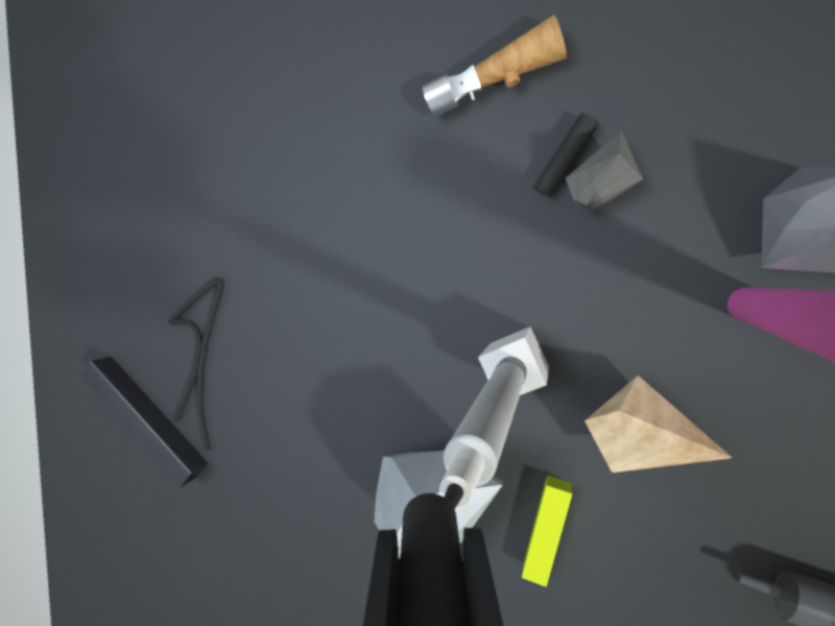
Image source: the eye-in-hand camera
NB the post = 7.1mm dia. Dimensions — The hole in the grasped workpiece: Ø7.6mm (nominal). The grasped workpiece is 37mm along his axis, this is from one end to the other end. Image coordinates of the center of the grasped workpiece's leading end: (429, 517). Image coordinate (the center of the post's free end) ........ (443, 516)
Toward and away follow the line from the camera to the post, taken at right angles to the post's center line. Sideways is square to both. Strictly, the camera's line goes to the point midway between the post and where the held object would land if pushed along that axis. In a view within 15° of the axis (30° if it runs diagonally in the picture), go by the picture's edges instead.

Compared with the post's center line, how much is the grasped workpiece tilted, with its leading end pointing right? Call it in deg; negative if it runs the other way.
-15
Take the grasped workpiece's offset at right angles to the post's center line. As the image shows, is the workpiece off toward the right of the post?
No
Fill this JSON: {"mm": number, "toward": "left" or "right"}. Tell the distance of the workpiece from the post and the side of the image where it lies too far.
{"mm": 2, "toward": "left"}
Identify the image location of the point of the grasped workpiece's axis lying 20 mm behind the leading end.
(432, 599)
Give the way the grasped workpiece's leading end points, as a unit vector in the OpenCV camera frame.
[0.01, -0.13, 0.99]
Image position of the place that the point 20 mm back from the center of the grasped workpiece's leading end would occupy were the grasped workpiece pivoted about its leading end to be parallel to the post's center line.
(390, 592)
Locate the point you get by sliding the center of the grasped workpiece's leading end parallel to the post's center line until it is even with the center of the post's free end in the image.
(431, 513)
